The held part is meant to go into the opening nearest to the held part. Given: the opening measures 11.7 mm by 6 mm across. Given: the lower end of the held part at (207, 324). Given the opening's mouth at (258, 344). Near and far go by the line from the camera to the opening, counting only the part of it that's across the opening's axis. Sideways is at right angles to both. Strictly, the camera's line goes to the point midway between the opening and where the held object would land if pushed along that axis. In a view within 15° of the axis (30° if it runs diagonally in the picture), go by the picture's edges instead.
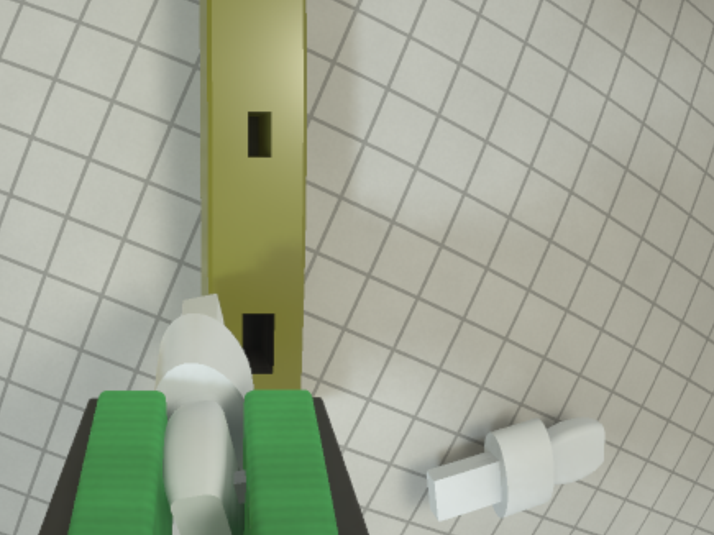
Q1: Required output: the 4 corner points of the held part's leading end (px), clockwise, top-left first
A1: (184, 299), (216, 293), (229, 347), (199, 353)
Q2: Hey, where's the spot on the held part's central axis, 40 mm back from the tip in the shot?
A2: (205, 486)
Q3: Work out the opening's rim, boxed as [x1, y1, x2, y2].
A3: [241, 313, 274, 374]
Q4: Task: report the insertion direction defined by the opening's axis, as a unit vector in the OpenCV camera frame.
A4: [-0.06, -0.26, 0.96]
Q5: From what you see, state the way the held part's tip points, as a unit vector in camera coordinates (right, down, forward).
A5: [0.01, -0.51, 0.86]
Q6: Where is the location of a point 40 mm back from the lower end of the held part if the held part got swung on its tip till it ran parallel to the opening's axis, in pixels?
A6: (229, 410)
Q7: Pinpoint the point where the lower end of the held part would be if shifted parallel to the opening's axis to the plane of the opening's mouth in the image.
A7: (204, 314)
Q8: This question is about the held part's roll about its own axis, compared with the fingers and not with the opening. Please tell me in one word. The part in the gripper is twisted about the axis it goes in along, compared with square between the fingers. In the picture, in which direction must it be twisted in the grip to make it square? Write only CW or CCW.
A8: CW
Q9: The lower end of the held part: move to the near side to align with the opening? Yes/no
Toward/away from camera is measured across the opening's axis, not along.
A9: no
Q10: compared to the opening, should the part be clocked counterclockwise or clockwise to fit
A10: clockwise
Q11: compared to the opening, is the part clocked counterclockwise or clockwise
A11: counterclockwise
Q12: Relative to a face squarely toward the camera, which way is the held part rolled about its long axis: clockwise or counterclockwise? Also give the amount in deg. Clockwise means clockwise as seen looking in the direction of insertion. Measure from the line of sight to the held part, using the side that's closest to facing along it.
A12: counterclockwise, 14°
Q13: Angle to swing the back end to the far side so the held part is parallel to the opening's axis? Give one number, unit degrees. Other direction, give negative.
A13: -13
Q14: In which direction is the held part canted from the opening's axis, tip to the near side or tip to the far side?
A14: near side
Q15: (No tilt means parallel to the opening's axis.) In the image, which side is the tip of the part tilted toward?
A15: Right
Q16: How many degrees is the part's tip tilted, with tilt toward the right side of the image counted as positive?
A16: 9°
